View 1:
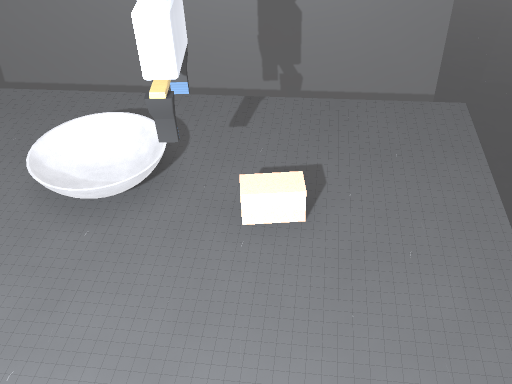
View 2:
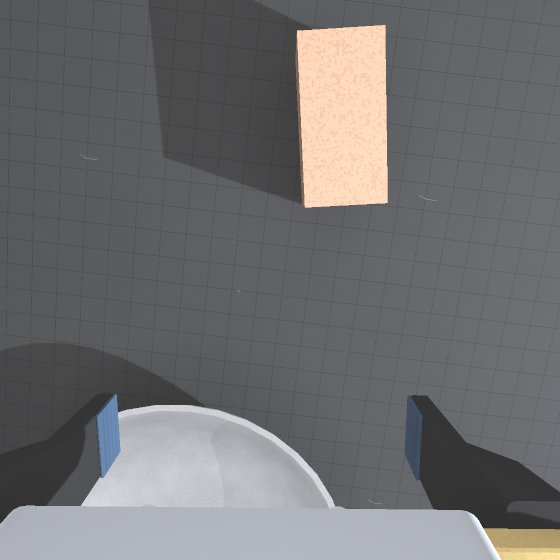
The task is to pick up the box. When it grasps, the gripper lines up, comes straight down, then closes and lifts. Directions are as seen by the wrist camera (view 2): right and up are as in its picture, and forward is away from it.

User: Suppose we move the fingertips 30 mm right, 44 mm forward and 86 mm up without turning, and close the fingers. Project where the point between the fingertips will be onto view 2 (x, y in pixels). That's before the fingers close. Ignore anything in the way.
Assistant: [340, 174]

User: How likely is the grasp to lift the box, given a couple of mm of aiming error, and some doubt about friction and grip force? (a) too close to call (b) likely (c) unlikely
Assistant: c
